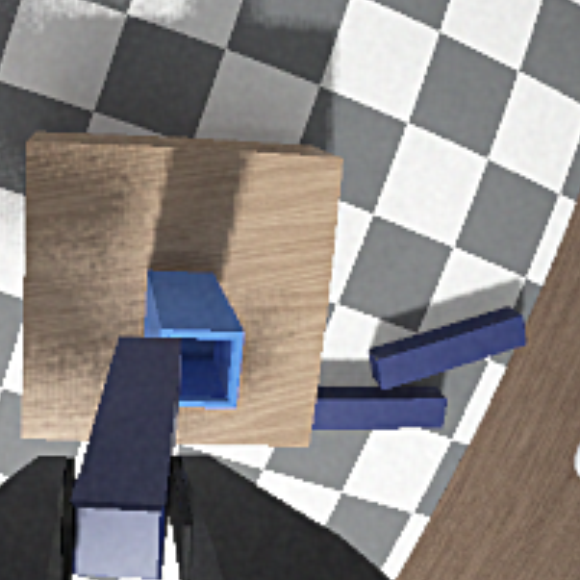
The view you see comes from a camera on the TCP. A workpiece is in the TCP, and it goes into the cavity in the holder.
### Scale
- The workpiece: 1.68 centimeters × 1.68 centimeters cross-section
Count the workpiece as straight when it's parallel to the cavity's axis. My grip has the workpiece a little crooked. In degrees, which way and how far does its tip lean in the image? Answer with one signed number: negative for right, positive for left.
-7°
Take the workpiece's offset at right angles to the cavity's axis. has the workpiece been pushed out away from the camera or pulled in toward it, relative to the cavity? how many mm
pulled in toward the camera, 22.5 mm
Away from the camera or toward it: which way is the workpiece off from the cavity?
toward
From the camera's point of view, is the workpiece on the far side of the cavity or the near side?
The near side
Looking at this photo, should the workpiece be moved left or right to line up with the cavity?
It should be moved right.
